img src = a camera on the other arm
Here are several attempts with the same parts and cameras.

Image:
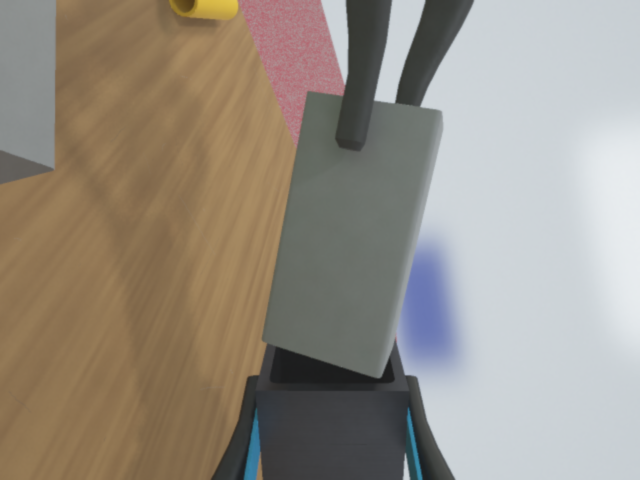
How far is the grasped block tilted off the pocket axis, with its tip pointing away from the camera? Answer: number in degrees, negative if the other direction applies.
-11
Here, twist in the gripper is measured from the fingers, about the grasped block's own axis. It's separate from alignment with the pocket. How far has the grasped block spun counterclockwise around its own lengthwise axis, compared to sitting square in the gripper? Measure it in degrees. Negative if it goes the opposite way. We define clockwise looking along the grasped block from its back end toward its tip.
11
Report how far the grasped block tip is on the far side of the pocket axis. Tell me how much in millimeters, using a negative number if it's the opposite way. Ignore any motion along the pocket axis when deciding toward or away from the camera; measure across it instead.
-3.4
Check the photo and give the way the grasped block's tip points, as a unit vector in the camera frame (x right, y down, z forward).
[-0.19, 0.97, 0.14]

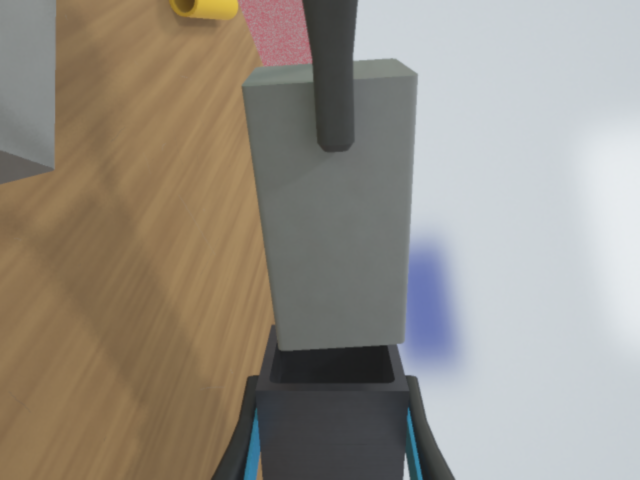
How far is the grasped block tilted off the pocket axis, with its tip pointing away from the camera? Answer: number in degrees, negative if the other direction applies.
10
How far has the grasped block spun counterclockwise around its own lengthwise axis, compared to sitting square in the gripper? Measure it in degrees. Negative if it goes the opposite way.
2
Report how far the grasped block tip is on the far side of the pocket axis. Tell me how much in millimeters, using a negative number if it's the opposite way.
-0.7
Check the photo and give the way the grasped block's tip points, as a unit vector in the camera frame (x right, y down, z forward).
[0.06, 0.87, 0.49]

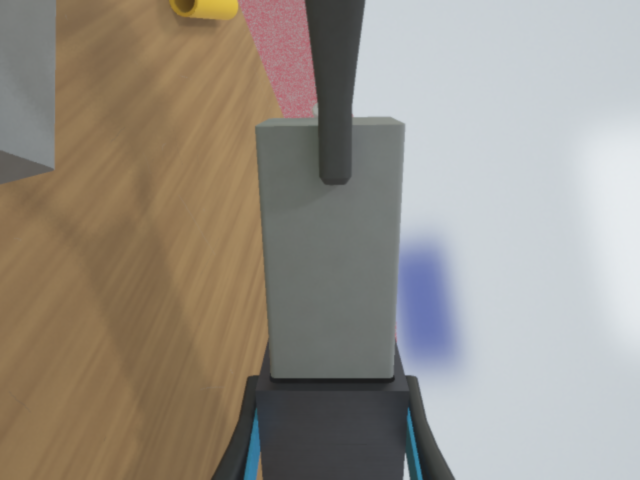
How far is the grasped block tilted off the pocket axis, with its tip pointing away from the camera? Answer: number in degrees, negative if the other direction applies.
0
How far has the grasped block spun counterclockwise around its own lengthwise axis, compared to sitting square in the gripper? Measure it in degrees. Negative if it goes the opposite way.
0
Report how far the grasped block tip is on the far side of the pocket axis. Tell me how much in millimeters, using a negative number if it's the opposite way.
0.0
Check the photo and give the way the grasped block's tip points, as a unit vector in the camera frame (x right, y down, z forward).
[0.02, 0.94, 0.34]

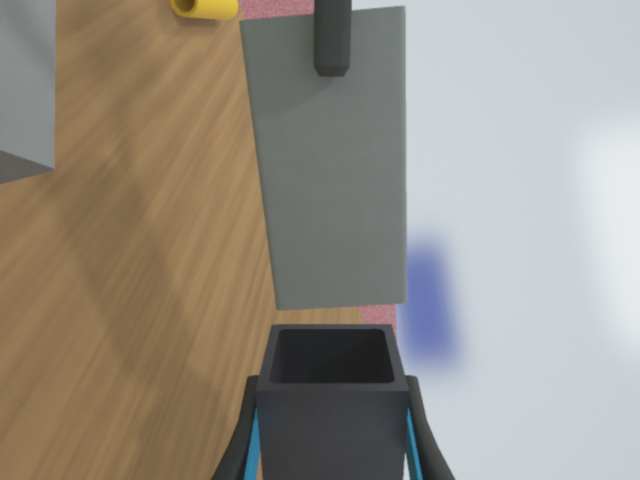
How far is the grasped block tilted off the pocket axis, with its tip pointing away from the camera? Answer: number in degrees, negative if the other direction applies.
1
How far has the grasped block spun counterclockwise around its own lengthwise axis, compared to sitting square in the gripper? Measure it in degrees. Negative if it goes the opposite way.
0
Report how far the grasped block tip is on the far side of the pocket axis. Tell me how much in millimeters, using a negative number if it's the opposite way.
-0.6
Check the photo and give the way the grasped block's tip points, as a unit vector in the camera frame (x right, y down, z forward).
[0.08, 0.93, 0.36]

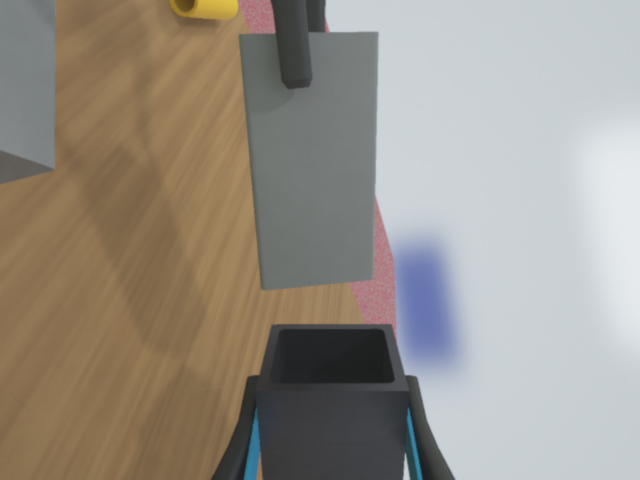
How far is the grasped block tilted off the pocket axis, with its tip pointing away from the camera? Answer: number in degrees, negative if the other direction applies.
2
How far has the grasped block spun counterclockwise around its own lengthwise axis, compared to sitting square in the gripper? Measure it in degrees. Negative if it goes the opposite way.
17
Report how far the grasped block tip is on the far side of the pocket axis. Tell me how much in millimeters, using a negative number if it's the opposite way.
17.3
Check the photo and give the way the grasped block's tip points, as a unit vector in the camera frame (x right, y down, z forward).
[0.03, 0.93, 0.37]

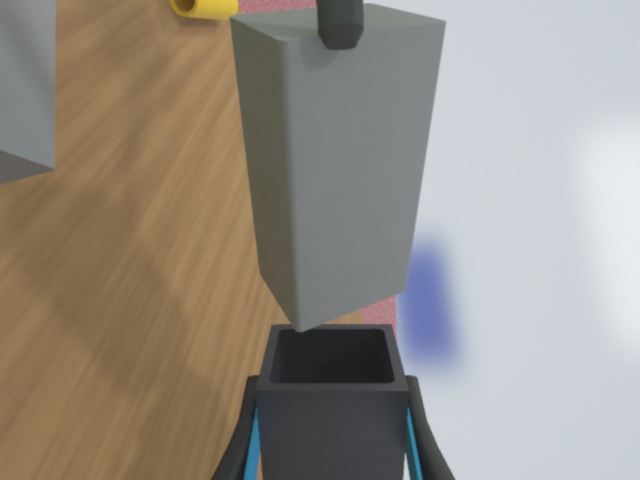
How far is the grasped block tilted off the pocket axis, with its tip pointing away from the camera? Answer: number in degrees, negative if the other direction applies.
17
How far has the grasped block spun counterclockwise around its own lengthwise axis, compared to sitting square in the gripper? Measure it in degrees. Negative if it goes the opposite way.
29
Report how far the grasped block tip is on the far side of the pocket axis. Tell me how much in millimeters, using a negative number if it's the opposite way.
-0.3
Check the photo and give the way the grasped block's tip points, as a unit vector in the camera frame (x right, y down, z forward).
[0.01, 0.81, 0.59]

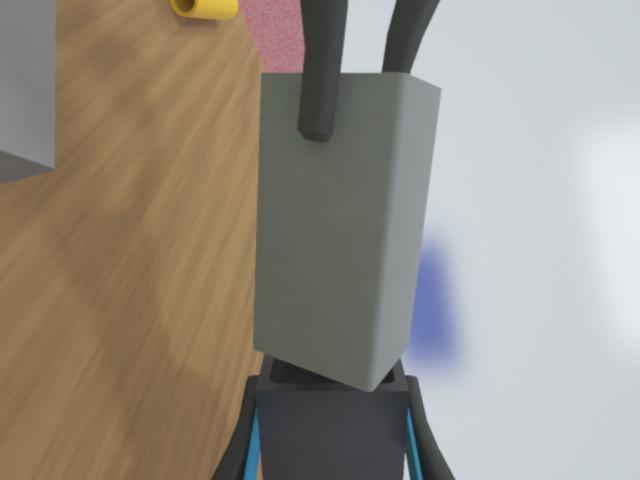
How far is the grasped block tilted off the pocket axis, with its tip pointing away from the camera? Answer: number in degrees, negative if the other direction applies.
-5
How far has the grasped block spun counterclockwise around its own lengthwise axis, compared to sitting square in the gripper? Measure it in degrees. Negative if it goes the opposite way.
4
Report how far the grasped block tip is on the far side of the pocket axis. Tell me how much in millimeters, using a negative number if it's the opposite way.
-14.0
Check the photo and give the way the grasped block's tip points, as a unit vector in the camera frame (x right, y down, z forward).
[-0.07, 0.97, 0.25]
